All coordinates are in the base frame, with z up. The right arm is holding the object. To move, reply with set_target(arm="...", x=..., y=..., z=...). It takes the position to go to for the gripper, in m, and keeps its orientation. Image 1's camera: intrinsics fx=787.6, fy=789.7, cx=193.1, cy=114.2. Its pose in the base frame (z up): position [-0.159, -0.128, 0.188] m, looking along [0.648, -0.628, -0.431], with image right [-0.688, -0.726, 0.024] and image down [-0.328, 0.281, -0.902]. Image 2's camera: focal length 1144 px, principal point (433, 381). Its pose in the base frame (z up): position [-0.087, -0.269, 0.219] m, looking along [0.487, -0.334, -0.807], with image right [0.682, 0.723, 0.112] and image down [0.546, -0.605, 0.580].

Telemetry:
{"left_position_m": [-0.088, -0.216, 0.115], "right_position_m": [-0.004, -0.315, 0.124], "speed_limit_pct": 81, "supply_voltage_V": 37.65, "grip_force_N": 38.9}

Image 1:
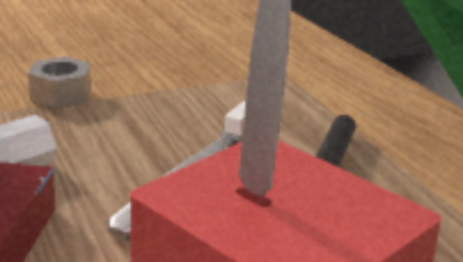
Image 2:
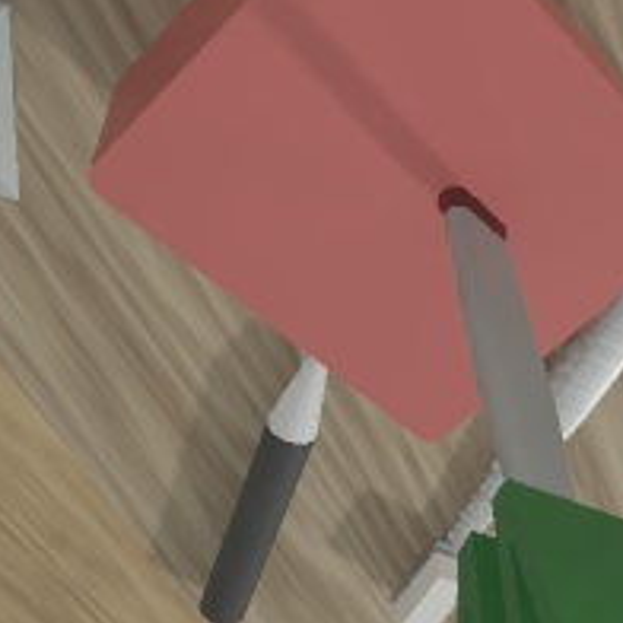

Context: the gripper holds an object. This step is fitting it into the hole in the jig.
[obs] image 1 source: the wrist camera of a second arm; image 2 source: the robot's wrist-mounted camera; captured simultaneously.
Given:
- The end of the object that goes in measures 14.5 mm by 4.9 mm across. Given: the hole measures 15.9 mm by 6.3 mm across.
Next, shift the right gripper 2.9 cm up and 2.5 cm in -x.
set_target(arm="right", x=-0.029, y=-0.315, z=0.153)
